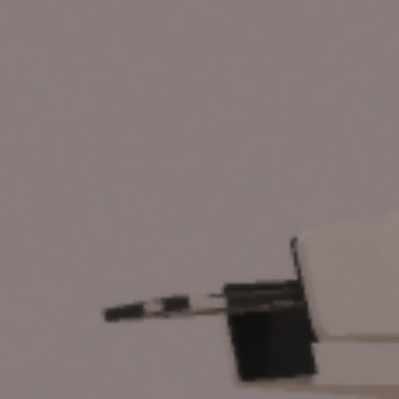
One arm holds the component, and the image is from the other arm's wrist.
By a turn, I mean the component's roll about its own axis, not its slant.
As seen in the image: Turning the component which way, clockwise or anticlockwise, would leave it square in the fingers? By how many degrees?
Anticlockwise, 12°
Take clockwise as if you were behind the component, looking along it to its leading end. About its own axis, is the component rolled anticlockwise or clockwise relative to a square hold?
Anticlockwise
